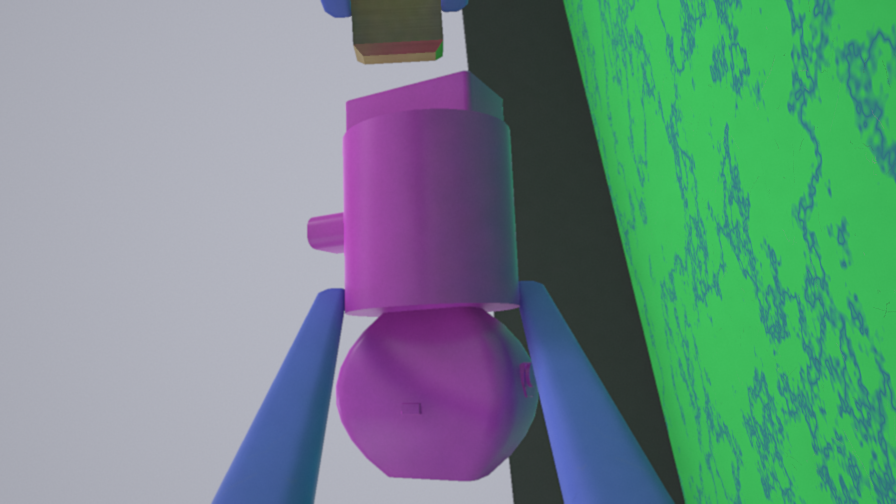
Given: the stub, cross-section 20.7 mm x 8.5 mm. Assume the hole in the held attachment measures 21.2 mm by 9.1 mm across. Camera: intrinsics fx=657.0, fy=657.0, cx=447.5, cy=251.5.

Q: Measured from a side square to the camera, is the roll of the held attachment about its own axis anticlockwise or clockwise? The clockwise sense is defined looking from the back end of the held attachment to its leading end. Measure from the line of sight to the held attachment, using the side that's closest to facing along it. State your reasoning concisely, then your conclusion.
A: Across its leading end, its midline runs from (367, 113) to (487, 84)
Square to the camera, that would run from (355, 102) to (492, 98)
So it's rolled about 29° anticlockwise
Final answer: anticlockwise

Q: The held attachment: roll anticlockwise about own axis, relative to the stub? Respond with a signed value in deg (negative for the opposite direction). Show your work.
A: Across its leading end, its midline runs from (367, 113) to (487, 84)
Matched to the stub, that would run from (355, 102) to (492, 98)
So it's rolled about 29° anticlockwise
Final answer: +29

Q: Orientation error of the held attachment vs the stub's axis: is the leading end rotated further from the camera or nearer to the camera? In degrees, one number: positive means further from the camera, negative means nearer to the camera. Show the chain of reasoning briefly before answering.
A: If it were straight, the held attachment would be seen about 68° from end-on
It's seen about 68° from end-on
Its back end leans 68 - 68 = 0°
Final answer: 0

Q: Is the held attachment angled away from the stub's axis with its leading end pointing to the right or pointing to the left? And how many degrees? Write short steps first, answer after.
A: Leading end at (424, 100)
50 mm back along its center line: (432, 317)
If it were straight, that would be at (438, 317)
The difference has a component of 6.6 px to the left
At about 4.58 px/mm, that's 6.6 / 4.58 = 1.4 mm
Its back end leans asin(1.4 / 50) = 2° that way, so its leading end points to the right
Final answer: 2° right

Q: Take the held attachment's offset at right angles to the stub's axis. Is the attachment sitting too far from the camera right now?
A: No

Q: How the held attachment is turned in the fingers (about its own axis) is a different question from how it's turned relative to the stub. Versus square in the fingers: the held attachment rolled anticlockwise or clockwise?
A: anticlockwise
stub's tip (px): (399, 58)
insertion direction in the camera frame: [-0.07, -0.99, 0.16]
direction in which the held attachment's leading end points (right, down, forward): [-0.04, -0.99, 0.16]
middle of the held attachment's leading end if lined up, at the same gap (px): (402, 102)
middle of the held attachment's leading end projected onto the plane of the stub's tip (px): (421, 55)
